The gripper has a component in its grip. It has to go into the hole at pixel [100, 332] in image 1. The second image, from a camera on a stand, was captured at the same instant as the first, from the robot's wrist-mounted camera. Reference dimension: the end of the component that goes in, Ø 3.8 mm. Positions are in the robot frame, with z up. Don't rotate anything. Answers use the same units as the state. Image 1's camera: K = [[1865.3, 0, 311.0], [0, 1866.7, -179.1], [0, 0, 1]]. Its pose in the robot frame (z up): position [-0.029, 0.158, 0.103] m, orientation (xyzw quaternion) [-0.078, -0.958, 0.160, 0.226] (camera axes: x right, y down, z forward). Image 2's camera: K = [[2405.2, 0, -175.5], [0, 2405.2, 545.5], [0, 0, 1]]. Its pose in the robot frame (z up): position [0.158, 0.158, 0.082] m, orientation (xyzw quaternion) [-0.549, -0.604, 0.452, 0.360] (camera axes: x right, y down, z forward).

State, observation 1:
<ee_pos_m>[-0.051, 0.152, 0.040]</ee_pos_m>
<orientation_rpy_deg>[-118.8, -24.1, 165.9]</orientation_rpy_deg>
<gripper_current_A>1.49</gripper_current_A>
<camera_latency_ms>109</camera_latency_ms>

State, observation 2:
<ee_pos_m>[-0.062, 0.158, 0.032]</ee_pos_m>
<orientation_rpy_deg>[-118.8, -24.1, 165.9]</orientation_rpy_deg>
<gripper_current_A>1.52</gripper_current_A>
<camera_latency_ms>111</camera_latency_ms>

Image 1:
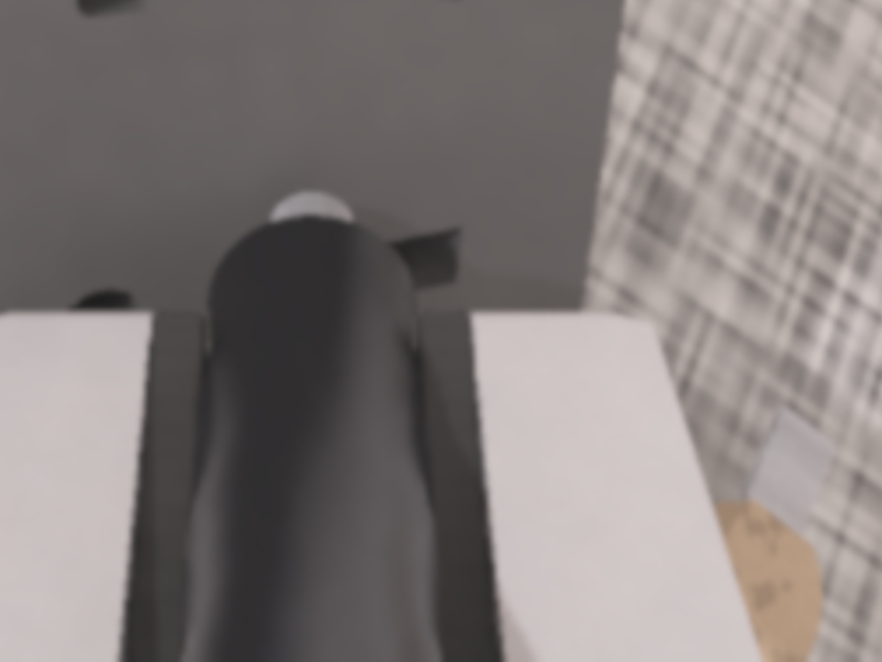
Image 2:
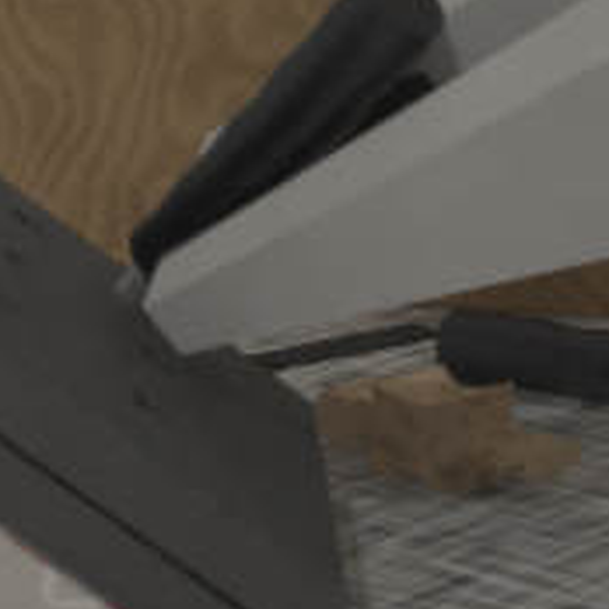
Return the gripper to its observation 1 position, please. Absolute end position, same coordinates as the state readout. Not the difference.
[-0.051, 0.152, 0.040]
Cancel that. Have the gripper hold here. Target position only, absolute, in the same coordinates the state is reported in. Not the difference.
[-0.062, 0.158, 0.032]
